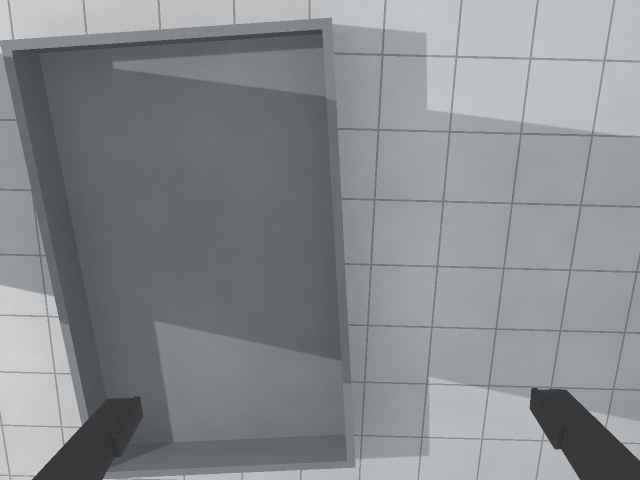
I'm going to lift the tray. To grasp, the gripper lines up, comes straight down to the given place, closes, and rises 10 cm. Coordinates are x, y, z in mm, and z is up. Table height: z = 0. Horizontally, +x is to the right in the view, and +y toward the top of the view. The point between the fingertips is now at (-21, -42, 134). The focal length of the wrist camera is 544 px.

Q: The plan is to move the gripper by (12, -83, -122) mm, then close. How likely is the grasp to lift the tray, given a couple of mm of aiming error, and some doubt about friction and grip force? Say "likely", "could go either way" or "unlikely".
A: likely

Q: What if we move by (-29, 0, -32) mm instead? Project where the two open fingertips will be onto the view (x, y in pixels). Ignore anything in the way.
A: (79, 345) and (393, 338)

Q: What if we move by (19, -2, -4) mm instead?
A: (222, 404) and (598, 397)

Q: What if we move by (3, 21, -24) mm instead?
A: (174, 289) and (518, 280)

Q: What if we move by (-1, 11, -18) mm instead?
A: (157, 332) and (507, 324)

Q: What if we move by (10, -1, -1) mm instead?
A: (183, 409) and (568, 401)

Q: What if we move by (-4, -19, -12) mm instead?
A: (149, 440) and (492, 434)
